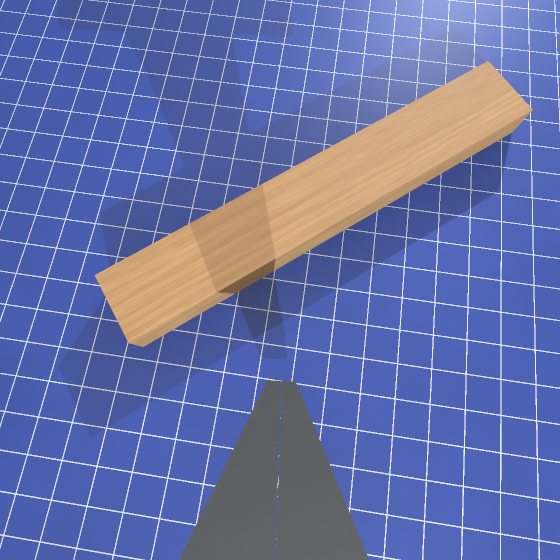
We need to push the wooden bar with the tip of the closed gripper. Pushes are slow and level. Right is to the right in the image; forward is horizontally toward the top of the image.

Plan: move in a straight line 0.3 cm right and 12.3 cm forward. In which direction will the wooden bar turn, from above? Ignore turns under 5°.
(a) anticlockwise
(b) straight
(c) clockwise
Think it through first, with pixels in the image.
The push goes from (281, 385) to (286, 145).
In the image, it goes mostly up.
The center of mass is at (324, 196).
The push's line passes left of the center of mass.
Pushing up, left of the center of mass, turns it clockwise.
Answer: c

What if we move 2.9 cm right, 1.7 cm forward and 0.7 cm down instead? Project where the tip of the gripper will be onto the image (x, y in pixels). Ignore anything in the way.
(342, 348)

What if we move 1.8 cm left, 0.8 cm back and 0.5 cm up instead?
(238, 404)
